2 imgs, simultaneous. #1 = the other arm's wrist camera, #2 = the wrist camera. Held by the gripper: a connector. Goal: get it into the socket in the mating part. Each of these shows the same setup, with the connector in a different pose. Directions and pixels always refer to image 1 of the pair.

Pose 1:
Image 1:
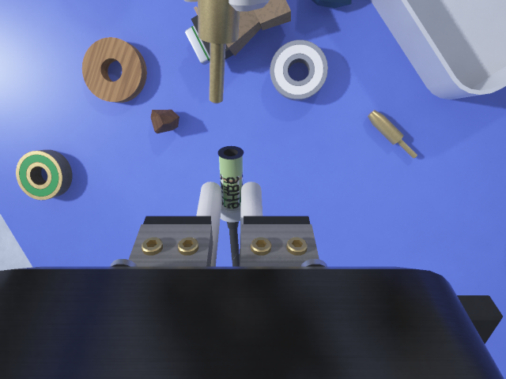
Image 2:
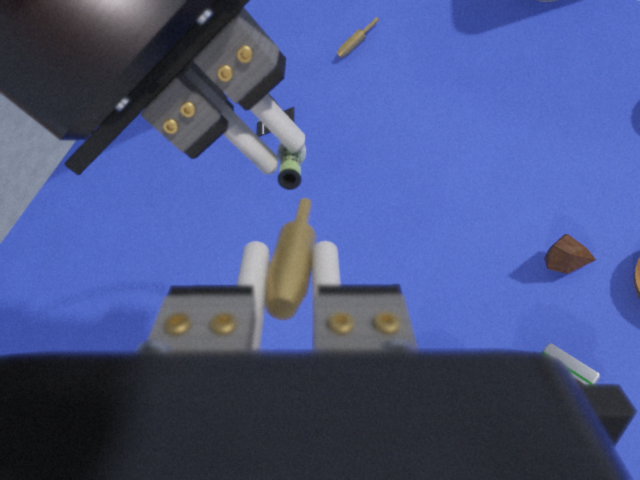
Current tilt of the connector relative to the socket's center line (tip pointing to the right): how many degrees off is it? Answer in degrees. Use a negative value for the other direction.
-4
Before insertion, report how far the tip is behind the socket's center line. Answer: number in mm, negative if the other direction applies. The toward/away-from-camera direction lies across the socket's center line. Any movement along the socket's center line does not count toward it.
3.9
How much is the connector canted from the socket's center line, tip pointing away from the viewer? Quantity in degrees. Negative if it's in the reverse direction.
4

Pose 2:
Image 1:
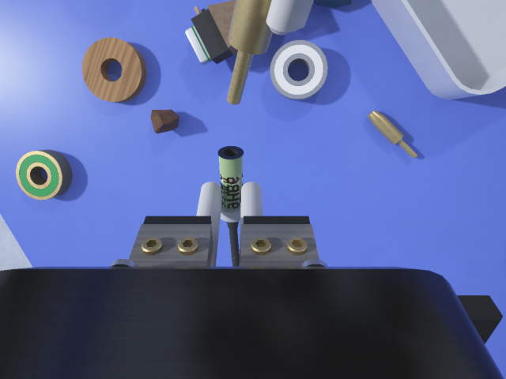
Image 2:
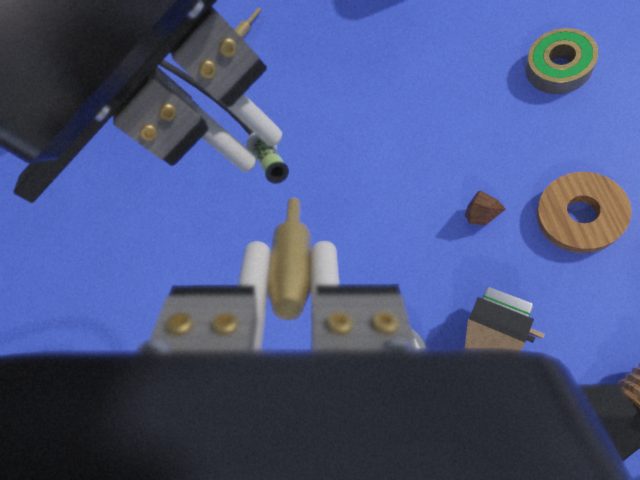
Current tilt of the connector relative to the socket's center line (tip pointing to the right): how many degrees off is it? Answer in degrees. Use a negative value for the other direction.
-13
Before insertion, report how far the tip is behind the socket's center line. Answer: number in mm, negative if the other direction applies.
2.7
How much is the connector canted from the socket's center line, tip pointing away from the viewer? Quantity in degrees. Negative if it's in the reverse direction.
13

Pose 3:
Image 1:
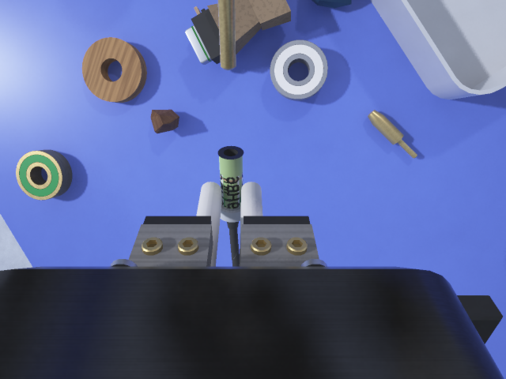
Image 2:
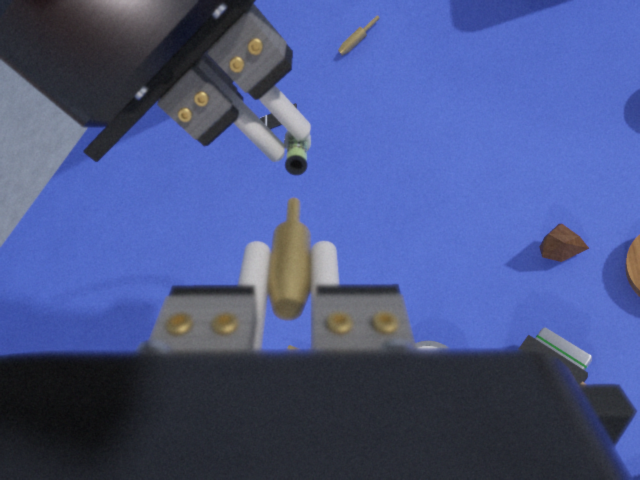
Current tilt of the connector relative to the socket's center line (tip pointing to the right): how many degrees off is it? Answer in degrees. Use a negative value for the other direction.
0
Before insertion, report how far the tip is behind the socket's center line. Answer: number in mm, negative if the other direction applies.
0.0
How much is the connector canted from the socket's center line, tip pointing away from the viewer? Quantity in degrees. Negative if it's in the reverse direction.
0

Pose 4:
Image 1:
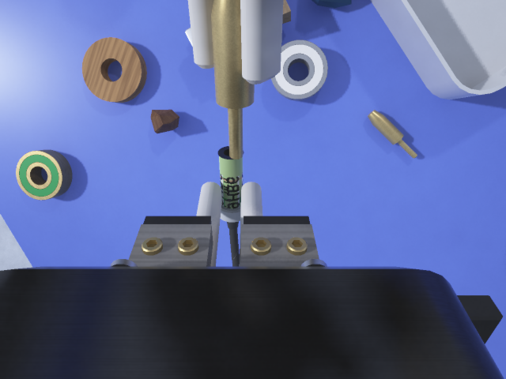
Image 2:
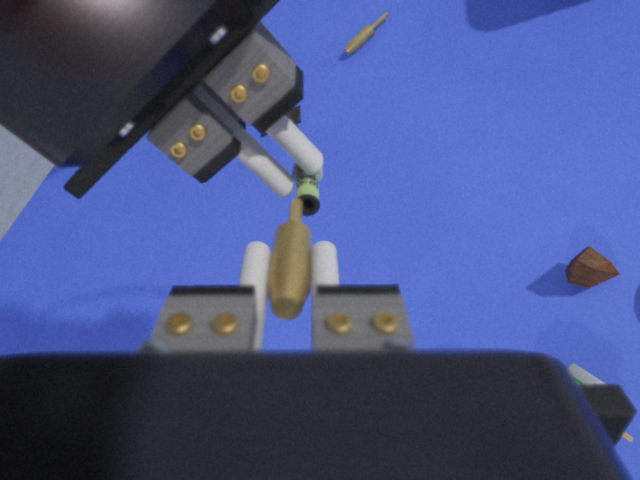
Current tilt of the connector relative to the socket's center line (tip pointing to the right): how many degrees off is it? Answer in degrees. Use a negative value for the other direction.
0
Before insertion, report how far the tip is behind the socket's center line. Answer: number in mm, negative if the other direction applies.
-2.9
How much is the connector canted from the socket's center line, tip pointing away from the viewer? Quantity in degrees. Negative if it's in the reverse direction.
2
